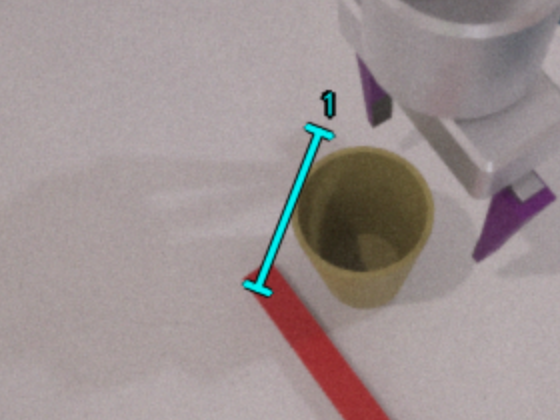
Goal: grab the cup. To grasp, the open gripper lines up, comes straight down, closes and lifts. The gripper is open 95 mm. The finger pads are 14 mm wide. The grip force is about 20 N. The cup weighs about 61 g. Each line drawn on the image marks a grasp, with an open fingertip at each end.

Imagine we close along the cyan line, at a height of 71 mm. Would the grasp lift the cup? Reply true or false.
false
